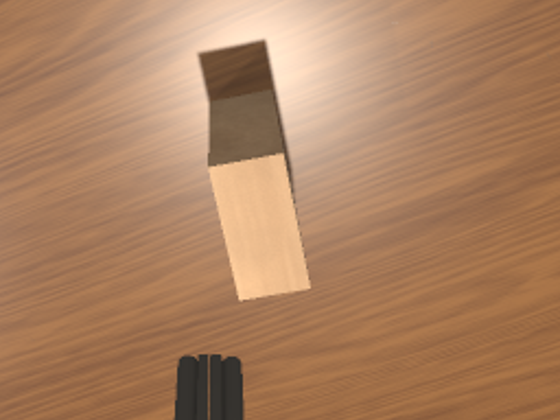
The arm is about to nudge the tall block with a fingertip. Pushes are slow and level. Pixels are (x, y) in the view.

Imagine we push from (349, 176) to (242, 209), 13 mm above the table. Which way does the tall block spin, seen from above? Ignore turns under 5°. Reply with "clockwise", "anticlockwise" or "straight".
clockwise
